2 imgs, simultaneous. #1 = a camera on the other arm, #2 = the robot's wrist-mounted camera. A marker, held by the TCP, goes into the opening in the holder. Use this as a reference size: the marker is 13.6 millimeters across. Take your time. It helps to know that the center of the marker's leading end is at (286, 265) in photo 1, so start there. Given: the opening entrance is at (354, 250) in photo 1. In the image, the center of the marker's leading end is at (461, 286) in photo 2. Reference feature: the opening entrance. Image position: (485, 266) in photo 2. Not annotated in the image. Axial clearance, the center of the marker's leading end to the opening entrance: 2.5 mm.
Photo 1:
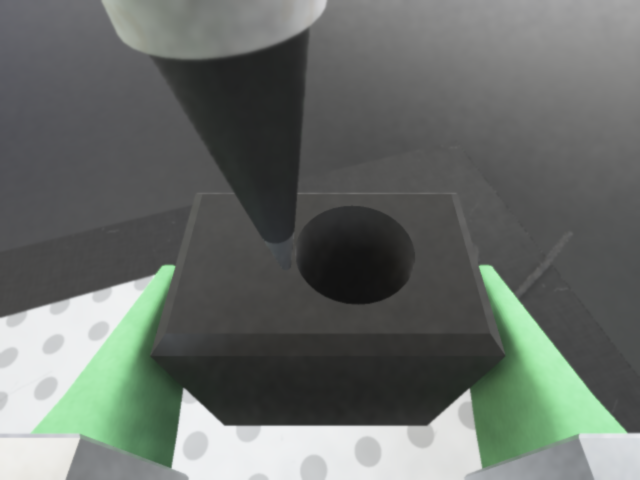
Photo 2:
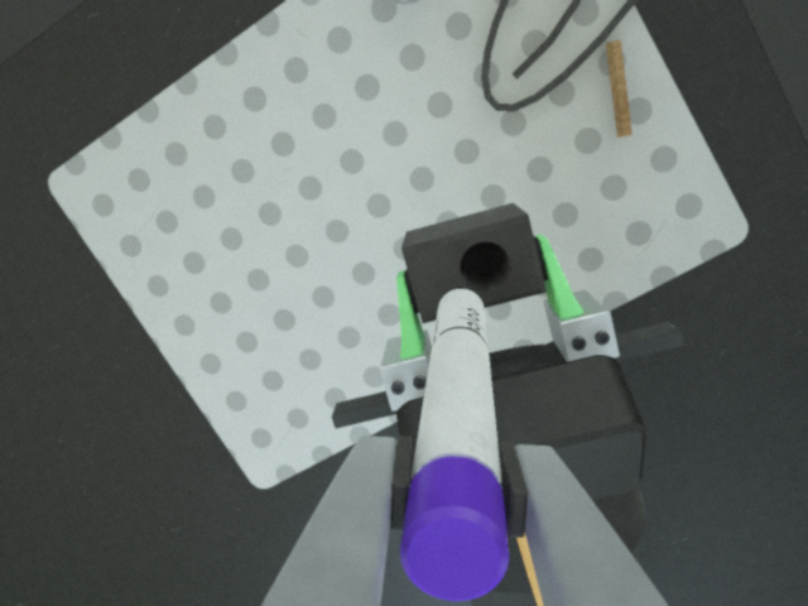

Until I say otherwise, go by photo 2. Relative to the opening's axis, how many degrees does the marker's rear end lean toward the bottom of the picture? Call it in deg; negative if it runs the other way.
0.9

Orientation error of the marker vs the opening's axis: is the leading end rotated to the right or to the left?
right

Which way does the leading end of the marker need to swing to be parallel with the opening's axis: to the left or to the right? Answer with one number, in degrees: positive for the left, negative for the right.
2.8

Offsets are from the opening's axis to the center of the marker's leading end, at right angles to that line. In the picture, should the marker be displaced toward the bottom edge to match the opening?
No

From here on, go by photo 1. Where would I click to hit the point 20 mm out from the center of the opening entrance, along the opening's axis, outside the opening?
(367, 139)

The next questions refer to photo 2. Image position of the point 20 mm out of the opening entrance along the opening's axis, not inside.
(490, 278)

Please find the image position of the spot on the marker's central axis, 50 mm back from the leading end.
(460, 328)

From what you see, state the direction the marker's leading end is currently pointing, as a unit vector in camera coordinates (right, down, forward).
[0.10, -0.24, 0.97]

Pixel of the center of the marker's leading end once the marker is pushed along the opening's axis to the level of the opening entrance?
(461, 285)

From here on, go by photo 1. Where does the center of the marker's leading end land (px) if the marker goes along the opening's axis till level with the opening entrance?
(287, 275)

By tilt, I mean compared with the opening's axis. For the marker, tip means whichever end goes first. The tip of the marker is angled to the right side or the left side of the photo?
It is angled to the right side.

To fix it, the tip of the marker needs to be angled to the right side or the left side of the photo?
It needs to be angled to the left side.

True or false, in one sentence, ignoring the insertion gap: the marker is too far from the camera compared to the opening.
False, it is not too far from the camera.
